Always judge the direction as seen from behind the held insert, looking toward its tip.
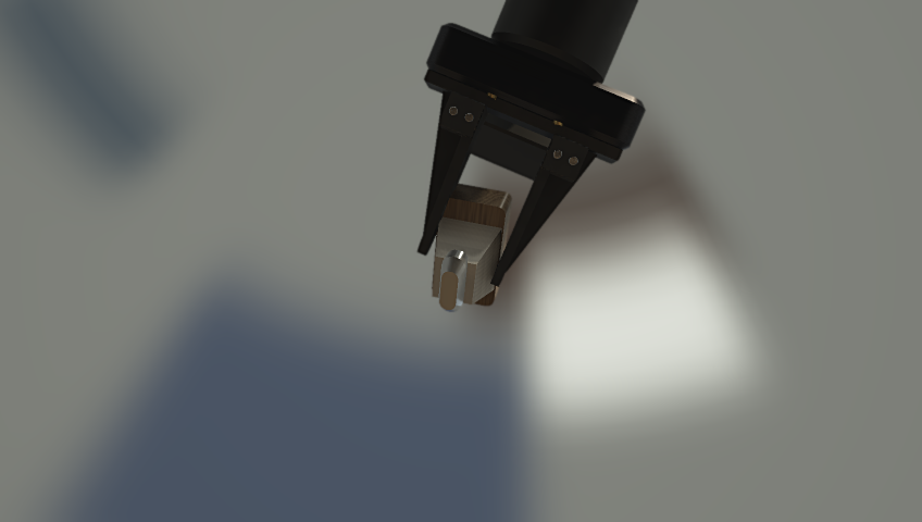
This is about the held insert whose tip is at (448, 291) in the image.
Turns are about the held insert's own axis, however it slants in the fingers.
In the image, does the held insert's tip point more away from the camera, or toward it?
Toward
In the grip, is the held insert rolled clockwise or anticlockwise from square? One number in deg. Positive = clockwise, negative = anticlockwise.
14
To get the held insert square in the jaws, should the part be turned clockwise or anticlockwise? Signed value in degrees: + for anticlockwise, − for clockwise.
14
